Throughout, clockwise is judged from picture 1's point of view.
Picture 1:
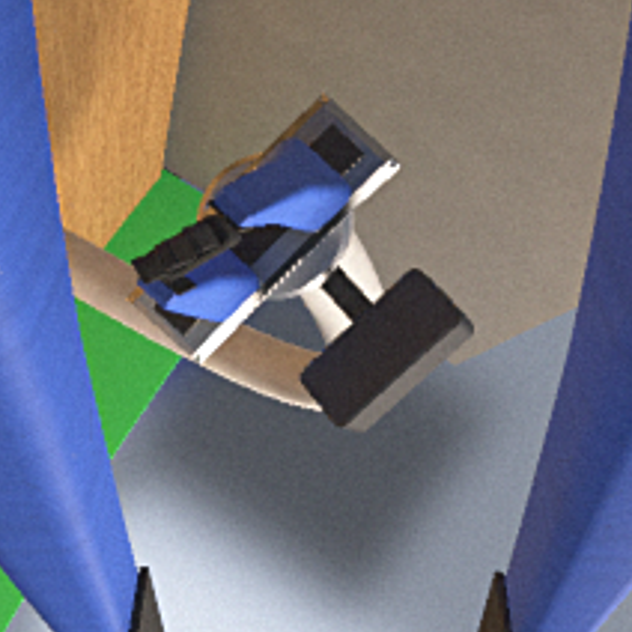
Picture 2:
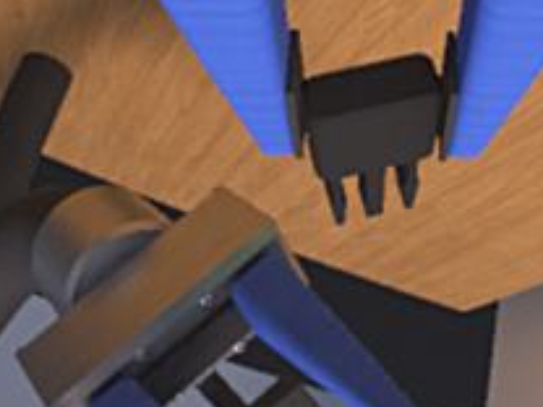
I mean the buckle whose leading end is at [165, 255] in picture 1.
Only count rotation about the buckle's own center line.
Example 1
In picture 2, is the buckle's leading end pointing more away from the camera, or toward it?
Away
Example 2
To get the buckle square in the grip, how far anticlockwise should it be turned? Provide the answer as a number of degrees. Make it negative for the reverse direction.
+16
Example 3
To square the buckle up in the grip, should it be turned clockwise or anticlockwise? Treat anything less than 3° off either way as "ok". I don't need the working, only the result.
Anticlockwise
